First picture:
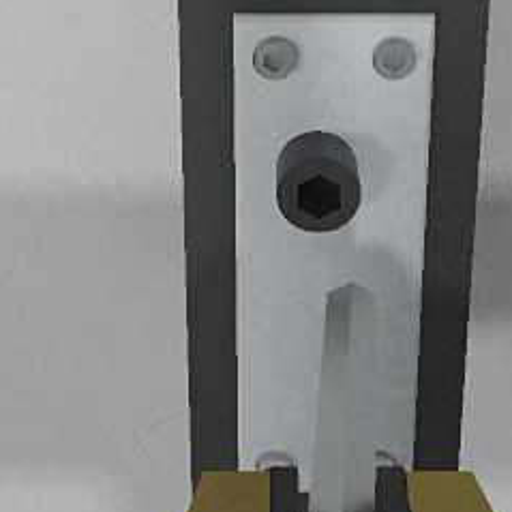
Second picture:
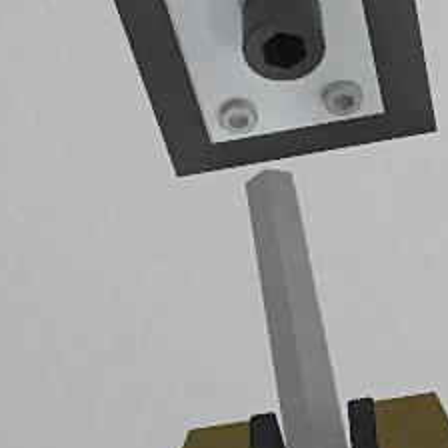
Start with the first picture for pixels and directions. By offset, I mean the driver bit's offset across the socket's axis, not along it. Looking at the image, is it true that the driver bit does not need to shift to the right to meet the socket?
Yes
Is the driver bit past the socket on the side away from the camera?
Yes
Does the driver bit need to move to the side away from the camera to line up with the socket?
No
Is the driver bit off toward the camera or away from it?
away
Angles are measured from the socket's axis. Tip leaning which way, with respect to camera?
Away from the camera.
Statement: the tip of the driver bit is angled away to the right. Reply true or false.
true
